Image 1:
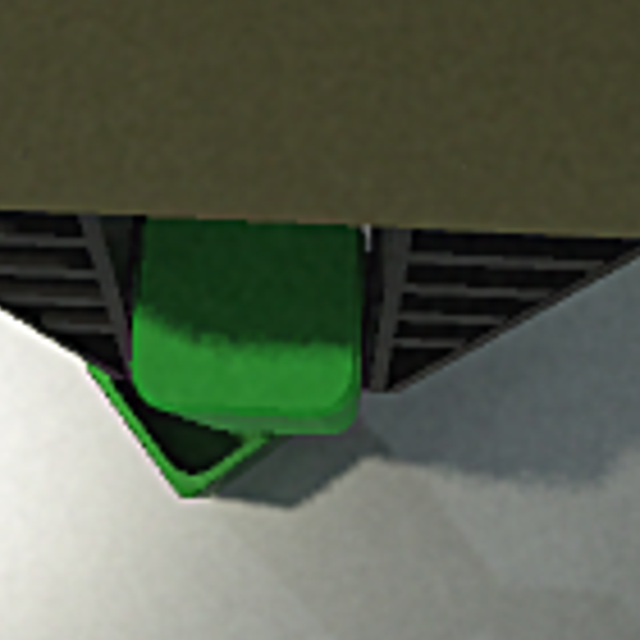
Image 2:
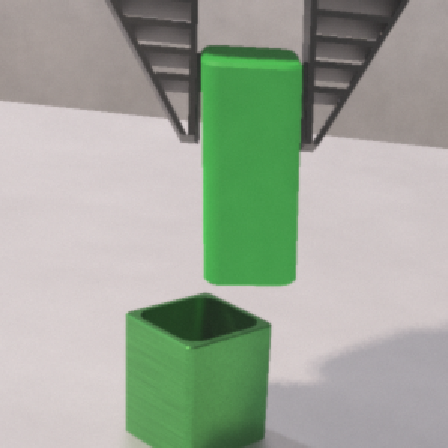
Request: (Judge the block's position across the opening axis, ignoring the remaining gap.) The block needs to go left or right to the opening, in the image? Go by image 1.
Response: Left
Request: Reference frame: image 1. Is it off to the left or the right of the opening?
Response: right
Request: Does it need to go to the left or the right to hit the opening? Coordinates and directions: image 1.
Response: left
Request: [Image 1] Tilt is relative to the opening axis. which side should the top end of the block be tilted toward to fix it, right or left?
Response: right
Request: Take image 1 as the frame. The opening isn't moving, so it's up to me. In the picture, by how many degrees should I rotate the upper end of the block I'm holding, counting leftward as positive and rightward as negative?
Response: -2.3°
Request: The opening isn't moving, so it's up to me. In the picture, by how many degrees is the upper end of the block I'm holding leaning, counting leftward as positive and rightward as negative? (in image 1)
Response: 2.3°
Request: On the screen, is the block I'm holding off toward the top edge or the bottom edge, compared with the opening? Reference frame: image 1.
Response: top
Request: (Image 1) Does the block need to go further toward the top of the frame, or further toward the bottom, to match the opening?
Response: Further toward the bottom
